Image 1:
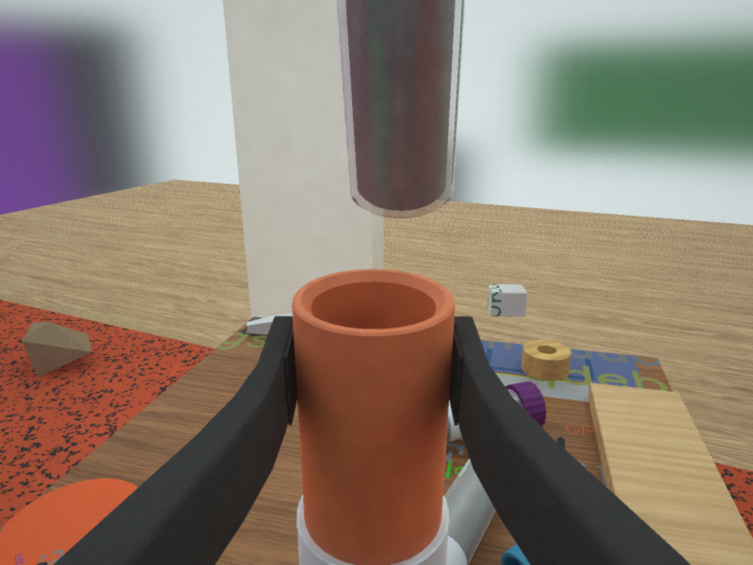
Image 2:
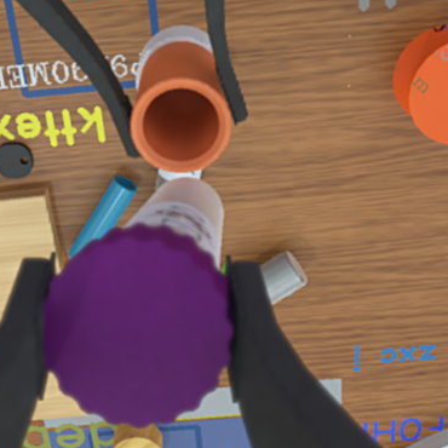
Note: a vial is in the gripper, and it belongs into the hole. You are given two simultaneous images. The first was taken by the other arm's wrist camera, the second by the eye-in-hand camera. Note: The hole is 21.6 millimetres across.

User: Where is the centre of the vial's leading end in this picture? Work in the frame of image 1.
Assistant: [401, 193]
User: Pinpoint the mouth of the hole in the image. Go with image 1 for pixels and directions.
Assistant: [373, 296]
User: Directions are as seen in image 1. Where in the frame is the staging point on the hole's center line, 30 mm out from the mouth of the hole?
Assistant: [373, 114]
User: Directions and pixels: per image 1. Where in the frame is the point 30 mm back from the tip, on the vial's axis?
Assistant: [400, 29]
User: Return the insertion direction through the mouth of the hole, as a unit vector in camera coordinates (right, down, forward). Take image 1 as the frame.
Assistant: [0.00, 0.93, 0.37]
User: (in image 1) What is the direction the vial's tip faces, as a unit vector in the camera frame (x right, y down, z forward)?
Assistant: [0.03, 0.77, 0.63]
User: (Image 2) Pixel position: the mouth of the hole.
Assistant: [180, 127]
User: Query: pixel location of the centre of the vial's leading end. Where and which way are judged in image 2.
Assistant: [186, 213]
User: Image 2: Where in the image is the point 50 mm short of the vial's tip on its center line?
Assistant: [170, 250]
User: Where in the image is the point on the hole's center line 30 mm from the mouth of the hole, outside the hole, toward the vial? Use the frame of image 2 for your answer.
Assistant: [180, 168]
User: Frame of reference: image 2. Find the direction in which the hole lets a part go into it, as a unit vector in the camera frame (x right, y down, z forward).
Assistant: [0.03, -0.39, 0.92]
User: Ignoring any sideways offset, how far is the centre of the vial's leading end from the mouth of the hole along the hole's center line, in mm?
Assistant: 14 mm
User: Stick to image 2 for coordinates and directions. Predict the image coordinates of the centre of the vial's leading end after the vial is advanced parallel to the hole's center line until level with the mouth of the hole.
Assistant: [186, 192]
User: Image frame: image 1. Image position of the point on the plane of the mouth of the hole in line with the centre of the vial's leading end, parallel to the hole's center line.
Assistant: [399, 259]
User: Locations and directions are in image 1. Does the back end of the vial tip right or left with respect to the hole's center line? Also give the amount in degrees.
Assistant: left, 2 deg
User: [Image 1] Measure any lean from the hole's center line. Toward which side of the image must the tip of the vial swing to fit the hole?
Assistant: Left
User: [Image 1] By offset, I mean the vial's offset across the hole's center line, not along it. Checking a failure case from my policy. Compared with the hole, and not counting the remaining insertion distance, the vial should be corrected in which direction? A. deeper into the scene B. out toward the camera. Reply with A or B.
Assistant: B
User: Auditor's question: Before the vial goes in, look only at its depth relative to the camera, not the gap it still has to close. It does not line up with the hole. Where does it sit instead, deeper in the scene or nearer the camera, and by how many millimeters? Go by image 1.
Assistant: Deeper in the scene, 19 mm
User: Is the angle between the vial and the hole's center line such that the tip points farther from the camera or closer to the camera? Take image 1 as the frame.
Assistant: farther
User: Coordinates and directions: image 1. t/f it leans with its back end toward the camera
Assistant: true
